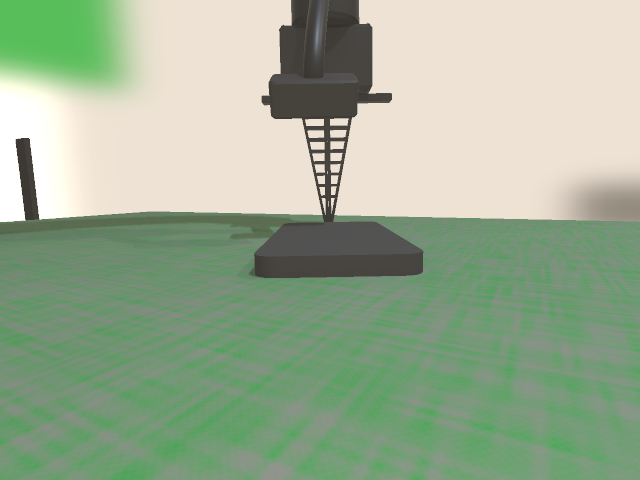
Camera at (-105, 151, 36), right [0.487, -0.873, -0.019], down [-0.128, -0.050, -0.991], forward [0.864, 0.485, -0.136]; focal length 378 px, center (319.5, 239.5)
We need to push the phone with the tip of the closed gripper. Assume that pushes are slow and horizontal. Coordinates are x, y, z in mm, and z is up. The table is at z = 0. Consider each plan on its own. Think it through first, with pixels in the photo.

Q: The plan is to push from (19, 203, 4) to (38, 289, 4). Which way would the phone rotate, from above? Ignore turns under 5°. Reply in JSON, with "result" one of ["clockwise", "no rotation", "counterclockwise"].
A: Center of mass: (333, 240)
Path: (363, 276) to (223, 252)
Looking along the push, its line passes 63 mm left of the center of mass.
Pushing on the left turns it clockwise.
Answer: {"result": "clockwise"}

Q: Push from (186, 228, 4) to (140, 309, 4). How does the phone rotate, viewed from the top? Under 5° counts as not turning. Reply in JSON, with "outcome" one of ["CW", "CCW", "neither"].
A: Center of mass: (333, 240)
Path: (416, 227) to (296, 230)
Looking along the push, its line passes 66 mm right of the center of mass.
Pushing on the right turns it counterclockwise.
Answer: {"outcome": "CCW"}

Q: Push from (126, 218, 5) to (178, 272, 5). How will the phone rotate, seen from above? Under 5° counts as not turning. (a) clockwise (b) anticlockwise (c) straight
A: Center of mass: (333, 240)
Path: (408, 236) to (360, 225)
Looking along the push, its line passes 48 mm right of the center of mass.
Pushing on the right turns it counterclockwise.
Answer: b
